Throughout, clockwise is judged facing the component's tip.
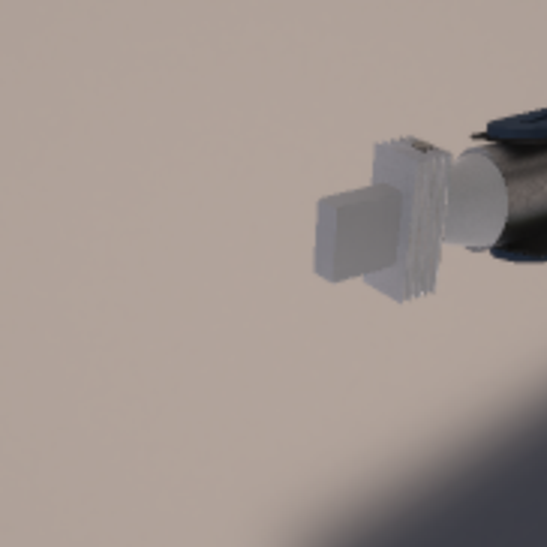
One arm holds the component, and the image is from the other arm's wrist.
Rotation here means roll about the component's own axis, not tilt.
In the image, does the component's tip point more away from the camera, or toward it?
toward

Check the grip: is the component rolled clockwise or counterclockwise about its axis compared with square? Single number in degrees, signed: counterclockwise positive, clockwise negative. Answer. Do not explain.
-12
